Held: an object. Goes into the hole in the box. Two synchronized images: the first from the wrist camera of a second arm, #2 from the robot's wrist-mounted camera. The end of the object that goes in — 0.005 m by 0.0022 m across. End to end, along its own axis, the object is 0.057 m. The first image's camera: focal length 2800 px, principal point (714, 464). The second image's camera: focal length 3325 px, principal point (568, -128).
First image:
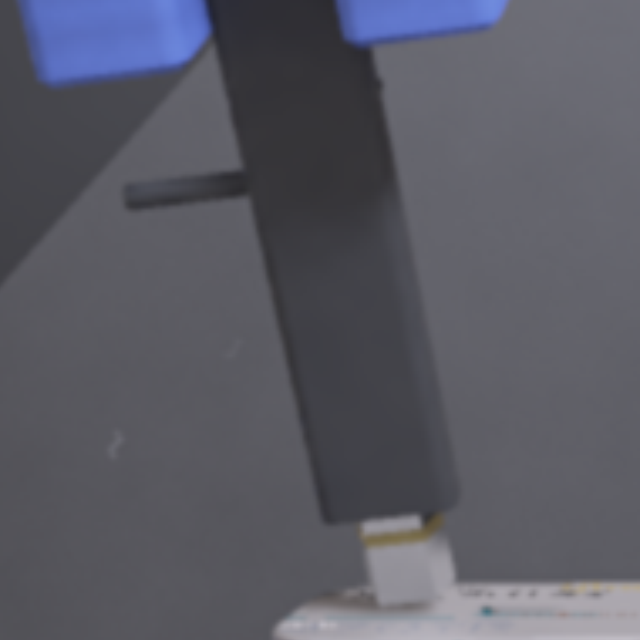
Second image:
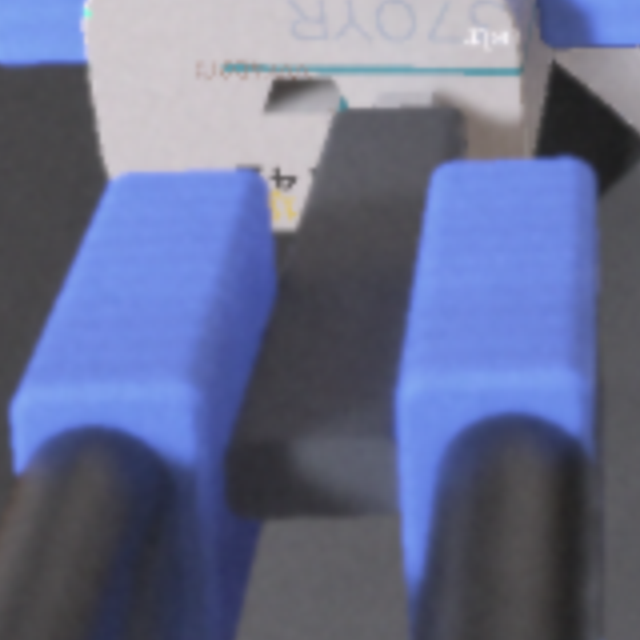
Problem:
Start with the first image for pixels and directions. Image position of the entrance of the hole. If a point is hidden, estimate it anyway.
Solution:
(517, 610)
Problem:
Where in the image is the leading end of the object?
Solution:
(410, 594)
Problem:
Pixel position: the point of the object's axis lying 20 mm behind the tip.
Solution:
(342, 273)
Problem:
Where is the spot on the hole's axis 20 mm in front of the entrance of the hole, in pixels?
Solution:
(507, 260)
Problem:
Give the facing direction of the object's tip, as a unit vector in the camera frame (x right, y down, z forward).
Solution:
[0.14, 0.89, 0.43]
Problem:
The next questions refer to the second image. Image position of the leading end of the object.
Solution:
(405, 109)
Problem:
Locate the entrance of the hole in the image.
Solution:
(305, 96)
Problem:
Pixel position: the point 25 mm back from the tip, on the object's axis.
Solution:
(373, 241)
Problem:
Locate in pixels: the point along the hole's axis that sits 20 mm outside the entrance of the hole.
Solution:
(243, 310)
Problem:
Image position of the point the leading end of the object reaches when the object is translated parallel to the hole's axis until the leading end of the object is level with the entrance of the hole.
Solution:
(408, 99)
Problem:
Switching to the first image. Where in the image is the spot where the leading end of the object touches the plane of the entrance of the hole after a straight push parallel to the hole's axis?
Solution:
(411, 611)
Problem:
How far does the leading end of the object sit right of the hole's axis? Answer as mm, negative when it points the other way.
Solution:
-6.1
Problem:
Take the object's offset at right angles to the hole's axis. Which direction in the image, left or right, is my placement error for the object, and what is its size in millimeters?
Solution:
Left, 6.1 mm
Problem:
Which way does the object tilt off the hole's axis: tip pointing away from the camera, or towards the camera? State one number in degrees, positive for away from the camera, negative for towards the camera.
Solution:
19
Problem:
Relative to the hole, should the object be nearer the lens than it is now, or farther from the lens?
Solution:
Nearer
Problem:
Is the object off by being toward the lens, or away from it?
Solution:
Away from the lens, 1.1 mm.
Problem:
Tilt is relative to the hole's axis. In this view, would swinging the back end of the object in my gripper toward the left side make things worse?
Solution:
Yes
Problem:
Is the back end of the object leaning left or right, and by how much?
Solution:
Left, 9°
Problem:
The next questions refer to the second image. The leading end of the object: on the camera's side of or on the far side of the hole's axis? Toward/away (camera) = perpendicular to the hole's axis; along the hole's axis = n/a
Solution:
Camera's side
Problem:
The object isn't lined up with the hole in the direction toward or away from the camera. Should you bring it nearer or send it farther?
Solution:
Farther
